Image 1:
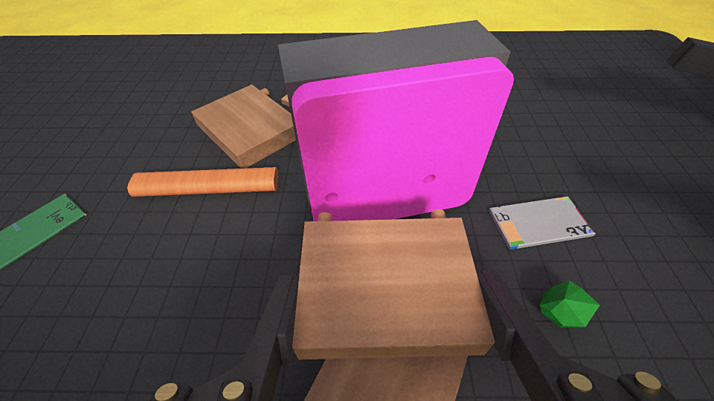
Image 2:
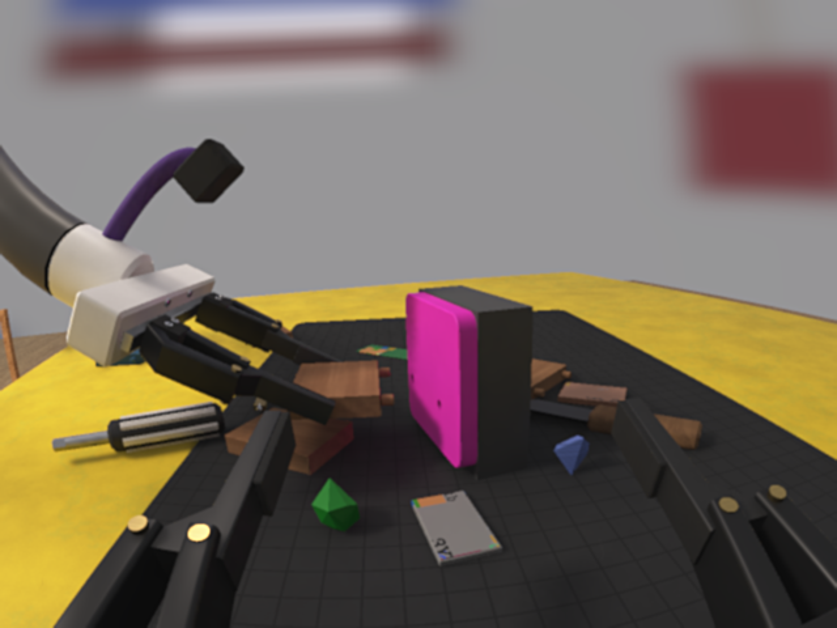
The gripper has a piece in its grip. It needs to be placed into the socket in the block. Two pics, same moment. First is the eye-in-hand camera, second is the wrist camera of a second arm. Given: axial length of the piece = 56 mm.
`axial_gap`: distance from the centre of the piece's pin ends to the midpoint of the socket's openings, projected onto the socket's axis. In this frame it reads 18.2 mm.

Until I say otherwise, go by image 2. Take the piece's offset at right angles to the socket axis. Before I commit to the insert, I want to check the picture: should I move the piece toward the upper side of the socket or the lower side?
Move it toward the lower side in the picture.
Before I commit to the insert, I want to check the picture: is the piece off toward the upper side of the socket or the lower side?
It's off toward the upper side in the picture.
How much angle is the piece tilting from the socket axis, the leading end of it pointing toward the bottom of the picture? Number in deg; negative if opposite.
4.8
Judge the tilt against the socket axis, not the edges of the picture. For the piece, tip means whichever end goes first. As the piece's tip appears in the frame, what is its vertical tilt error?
Tip tilted down
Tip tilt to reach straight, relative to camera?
11.2° away from the camera.
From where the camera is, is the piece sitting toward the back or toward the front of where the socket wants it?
back
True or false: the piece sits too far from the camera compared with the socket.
True
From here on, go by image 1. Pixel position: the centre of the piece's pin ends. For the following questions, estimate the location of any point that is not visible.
(381, 214)
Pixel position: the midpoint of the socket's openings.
(381, 188)
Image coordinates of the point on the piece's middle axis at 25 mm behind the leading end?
(385, 266)
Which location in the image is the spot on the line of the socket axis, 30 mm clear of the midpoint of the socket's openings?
(401, 240)
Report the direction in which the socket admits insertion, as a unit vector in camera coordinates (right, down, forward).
[-0.23, -0.74, 0.63]
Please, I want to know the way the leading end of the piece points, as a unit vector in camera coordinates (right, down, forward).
[-0.02, -0.76, 0.65]
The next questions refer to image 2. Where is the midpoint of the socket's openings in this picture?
(425, 390)
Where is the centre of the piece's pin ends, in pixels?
(391, 384)
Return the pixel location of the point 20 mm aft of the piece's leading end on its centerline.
(356, 386)
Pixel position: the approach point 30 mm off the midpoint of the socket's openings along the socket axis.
(374, 398)
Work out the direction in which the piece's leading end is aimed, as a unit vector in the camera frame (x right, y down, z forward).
[0.99, -0.05, 0.10]
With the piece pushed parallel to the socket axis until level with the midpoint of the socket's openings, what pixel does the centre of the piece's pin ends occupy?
(421, 380)
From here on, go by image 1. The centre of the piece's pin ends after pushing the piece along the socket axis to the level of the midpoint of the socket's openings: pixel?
(370, 183)
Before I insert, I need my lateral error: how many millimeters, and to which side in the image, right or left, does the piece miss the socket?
4.0 mm, left
